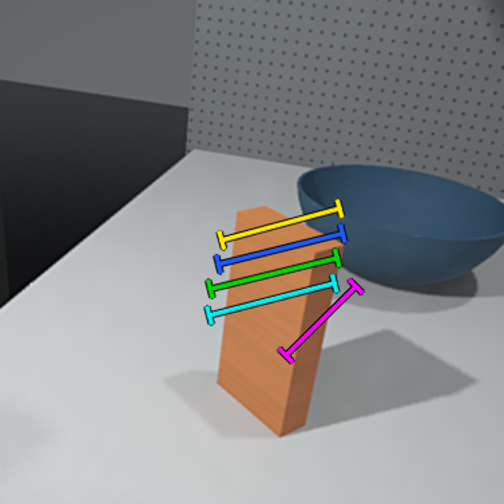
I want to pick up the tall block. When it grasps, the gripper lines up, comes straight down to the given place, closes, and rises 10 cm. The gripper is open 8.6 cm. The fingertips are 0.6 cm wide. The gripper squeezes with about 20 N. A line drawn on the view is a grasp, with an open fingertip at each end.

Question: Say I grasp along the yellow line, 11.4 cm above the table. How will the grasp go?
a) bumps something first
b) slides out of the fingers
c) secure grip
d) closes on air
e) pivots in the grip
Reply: d
